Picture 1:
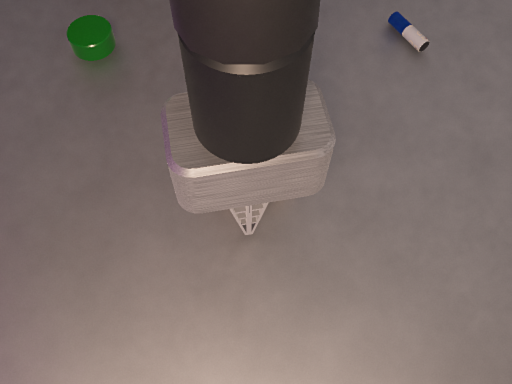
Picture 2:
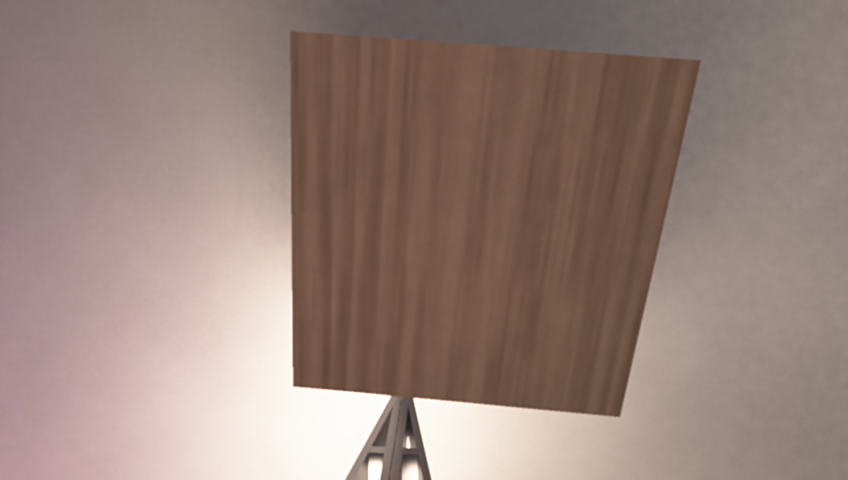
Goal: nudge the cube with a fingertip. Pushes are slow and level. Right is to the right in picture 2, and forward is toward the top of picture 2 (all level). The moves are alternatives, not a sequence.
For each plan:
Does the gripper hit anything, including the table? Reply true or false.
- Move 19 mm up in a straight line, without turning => false
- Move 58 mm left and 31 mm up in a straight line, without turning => false
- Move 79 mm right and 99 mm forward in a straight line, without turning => true
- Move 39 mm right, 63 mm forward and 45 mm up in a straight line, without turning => true
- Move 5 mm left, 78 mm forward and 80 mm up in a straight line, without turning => true
